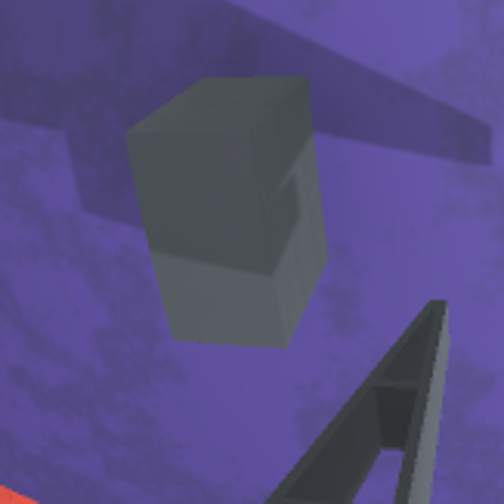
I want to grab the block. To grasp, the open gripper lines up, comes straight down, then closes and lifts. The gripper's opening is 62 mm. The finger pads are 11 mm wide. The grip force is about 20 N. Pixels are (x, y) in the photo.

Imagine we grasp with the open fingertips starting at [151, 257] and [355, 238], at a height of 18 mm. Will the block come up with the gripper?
Yes
